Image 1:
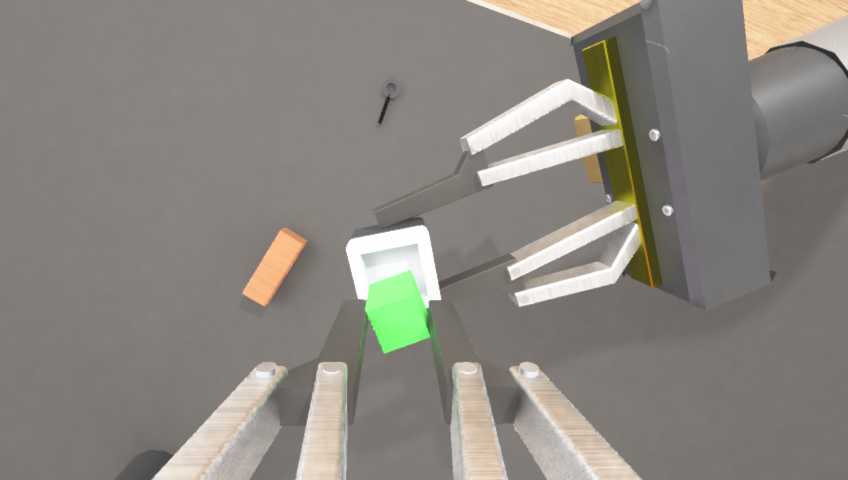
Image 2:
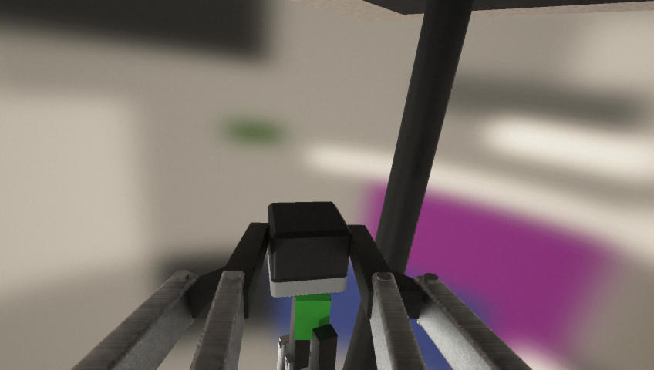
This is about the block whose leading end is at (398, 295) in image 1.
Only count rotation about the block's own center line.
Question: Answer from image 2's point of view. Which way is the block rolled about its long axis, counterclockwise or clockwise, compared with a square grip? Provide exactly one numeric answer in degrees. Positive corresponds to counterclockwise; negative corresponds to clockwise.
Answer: -22
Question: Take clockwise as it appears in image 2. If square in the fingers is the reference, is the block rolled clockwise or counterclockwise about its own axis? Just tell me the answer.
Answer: clockwise
